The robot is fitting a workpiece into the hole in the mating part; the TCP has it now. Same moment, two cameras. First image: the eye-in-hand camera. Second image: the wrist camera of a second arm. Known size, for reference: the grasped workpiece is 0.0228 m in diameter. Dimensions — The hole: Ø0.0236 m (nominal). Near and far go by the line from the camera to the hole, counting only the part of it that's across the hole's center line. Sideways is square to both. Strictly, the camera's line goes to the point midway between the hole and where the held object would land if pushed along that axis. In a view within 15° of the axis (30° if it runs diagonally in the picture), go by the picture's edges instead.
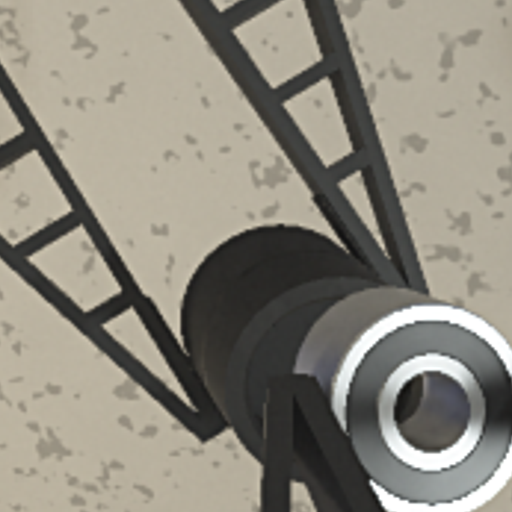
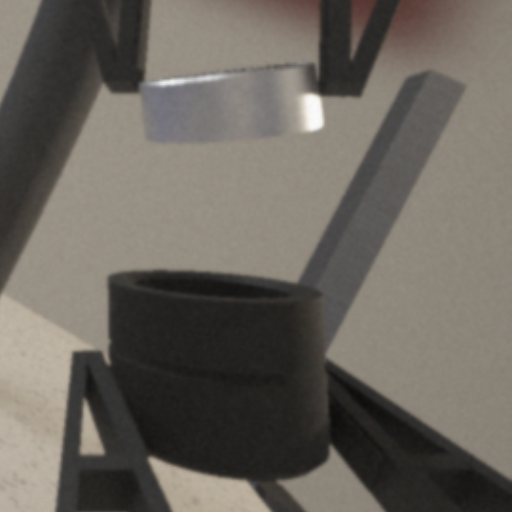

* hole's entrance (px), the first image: [334, 383]
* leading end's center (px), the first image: [388, 387]
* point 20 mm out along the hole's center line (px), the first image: [406, 463]
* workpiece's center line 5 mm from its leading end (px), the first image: [413, 401]
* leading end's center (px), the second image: [229, 131]
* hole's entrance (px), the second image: [208, 283]
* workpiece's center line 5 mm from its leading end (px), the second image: [225, 97]
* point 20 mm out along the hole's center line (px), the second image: [204, 158]
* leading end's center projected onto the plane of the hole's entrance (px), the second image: [234, 297]
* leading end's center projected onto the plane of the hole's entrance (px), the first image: [305, 304]
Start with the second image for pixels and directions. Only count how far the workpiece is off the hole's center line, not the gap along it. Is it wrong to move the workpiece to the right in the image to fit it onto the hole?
Yes
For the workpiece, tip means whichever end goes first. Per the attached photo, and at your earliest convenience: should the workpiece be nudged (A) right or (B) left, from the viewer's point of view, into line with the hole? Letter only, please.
B
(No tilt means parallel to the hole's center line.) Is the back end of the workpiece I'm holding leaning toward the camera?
Yes.
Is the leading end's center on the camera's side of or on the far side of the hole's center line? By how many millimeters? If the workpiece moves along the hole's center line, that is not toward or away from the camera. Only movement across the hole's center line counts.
12 mm to the camera's side
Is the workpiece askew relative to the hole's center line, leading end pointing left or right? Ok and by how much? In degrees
4.6° right
